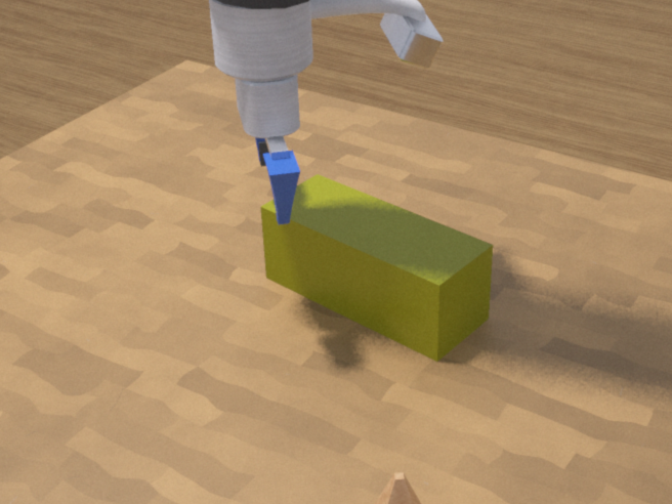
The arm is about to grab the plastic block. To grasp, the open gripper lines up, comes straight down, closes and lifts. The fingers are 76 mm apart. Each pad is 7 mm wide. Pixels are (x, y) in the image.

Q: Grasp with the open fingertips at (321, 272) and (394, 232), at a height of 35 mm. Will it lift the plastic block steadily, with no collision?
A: Yes.
